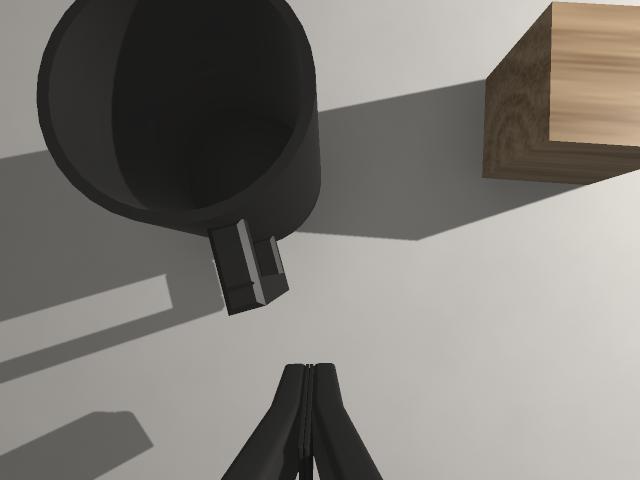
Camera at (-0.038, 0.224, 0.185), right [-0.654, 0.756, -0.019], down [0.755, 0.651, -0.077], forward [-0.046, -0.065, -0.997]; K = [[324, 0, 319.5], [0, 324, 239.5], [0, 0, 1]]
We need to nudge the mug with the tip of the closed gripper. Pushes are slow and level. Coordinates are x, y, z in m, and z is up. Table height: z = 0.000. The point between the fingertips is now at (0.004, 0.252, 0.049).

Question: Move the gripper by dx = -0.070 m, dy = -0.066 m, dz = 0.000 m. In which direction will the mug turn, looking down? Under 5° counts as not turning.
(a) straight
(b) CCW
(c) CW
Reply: b

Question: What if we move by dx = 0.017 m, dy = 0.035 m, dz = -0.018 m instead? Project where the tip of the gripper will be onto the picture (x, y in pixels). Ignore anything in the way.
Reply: (346, 453)

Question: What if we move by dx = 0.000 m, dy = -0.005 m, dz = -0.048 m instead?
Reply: (307, 348)

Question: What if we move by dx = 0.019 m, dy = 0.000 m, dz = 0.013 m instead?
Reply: (275, 442)

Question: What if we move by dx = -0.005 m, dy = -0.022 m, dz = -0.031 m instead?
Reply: (287, 328)

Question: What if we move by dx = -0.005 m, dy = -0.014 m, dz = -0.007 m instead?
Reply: (294, 350)

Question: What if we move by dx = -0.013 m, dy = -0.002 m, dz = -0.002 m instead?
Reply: (328, 359)

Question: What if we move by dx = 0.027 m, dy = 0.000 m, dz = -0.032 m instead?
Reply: (278, 405)
